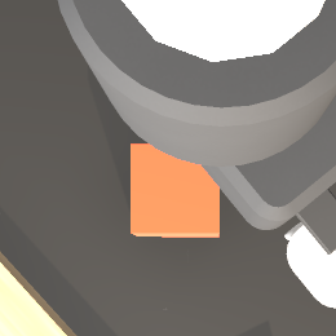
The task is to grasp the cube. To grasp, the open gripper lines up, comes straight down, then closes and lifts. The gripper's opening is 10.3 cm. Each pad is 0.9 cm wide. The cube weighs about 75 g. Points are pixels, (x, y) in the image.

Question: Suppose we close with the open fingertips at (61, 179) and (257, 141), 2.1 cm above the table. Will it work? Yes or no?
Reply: Yes
